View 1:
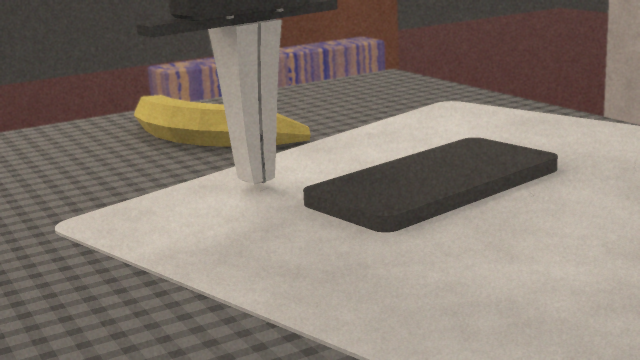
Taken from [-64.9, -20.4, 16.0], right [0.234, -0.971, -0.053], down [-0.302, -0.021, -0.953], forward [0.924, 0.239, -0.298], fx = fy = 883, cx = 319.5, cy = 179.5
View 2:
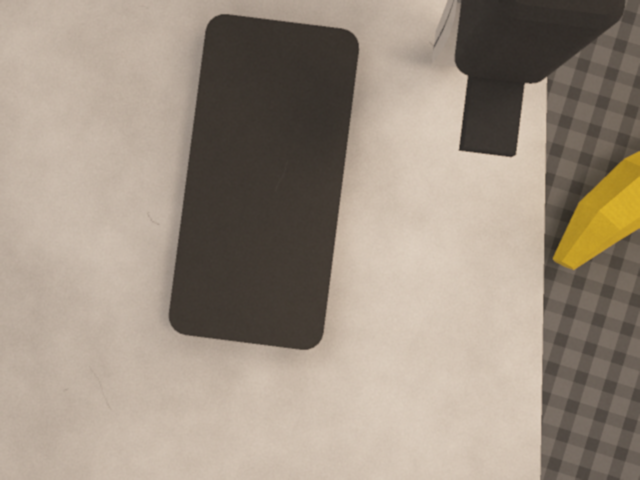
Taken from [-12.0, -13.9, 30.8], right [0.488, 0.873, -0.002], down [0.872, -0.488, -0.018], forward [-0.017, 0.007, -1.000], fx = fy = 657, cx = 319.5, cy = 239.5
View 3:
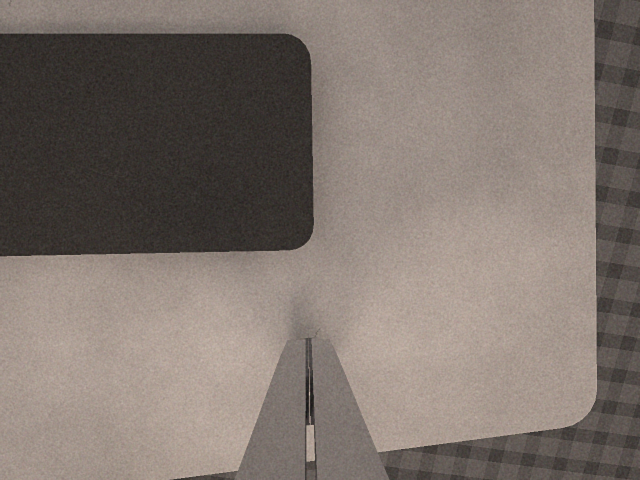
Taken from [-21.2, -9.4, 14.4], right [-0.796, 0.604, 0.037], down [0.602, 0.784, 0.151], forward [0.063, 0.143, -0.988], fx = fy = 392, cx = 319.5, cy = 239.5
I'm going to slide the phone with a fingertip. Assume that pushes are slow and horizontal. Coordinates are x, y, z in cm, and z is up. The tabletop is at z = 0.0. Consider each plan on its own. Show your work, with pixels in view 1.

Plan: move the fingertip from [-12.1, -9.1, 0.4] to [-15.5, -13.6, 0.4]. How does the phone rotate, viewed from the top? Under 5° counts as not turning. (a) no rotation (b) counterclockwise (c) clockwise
Center of mass: [435, 178]
Path: [355, 158] to [420, 175]
Looking along the push, its line passes 0.1 cm right of the center of mass.
That leaves almost no lever to turn it.
Answer: a

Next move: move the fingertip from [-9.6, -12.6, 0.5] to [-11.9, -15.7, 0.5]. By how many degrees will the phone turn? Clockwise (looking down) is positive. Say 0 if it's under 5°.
Center of mass: [435, 178]
Path: [415, 148] to [461, 158]
Looking along the push, its line passes 4.0 cm left of the center of mass.
Pushing on the left turns it clockwise.
Answer: 16

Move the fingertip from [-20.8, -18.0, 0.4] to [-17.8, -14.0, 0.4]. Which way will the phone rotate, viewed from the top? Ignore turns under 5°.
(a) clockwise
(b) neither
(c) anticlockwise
Center of mass: [435, 178]
Path: [490, 207] to [420, 187]
Looking along the push, its line passes 1.8 cm left of the center of mass.
Pushing on the left turns it clockwise.
Answer: a

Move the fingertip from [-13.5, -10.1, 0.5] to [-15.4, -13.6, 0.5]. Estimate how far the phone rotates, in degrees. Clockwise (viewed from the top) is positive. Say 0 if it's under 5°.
Center of mass: [435, 178]
Path: [367, 164] to [419, 174]
Looking along the push, its line passes 0.1 cm left of the center of mass.
That leaves almost no lever to turn it.
Answer: 0

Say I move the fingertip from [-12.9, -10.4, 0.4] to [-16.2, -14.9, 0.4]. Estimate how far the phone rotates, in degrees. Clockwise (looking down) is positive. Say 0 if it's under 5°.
Center of mass: [435, 178]
Path: [374, 162] to [439, 180]
Looking along the push, its line passes 0.1 cm left of the center of mass.
That leaves almost no lever to turn it.
Answer: 0
